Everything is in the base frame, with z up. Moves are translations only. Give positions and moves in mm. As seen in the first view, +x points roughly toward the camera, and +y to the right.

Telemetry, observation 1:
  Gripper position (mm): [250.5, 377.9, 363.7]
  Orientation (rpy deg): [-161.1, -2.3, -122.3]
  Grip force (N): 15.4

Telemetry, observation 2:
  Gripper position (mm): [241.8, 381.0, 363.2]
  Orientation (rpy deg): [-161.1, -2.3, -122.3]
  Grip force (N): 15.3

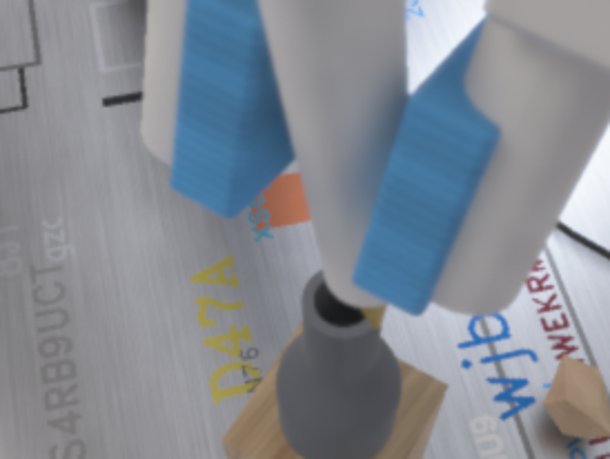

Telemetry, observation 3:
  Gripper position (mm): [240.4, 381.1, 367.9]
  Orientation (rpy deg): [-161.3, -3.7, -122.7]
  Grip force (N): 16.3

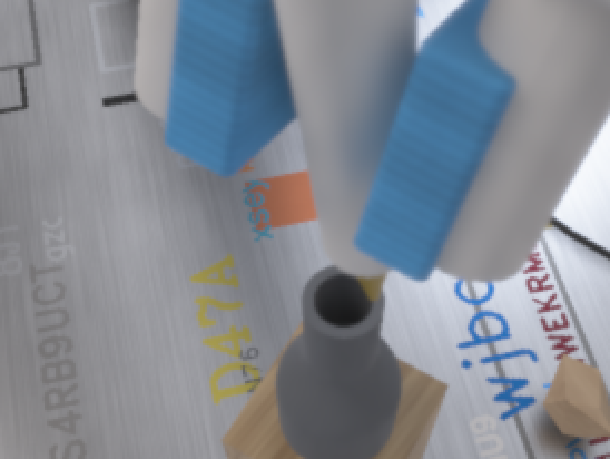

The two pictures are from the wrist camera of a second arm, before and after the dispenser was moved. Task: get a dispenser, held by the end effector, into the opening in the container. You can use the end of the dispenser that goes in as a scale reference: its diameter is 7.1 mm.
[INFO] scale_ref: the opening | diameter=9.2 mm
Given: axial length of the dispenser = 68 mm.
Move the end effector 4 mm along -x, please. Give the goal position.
[236.4, 381.1, 367.9]
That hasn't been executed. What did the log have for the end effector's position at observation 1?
[250.5, 377.9, 363.7]
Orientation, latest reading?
[-161.3, -3.7, -122.7]
